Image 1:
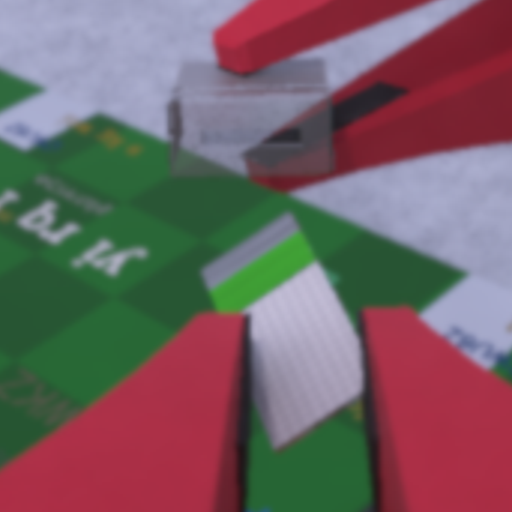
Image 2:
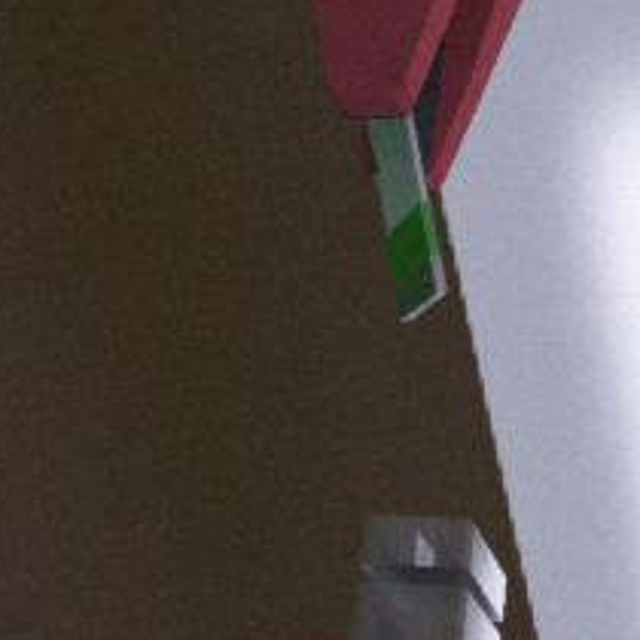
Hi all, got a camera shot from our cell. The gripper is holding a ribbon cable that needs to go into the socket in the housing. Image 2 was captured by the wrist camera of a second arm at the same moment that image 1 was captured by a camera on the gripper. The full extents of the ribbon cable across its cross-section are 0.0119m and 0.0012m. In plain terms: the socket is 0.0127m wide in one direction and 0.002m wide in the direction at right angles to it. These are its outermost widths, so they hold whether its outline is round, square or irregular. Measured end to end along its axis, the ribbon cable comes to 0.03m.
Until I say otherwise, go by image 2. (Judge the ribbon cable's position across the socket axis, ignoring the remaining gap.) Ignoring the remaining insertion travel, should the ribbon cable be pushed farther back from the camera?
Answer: No.
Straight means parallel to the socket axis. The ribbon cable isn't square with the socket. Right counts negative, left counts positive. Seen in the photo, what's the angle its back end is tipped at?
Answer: 17°
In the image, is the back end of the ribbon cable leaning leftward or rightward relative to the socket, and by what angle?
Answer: Leftward, 17°
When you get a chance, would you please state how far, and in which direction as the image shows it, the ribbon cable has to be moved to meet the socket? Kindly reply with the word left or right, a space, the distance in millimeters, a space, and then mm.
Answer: right 4.5 mm
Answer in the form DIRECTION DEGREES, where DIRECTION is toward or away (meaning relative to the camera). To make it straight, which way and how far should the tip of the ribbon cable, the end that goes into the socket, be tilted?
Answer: toward 13
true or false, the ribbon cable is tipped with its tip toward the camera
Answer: false
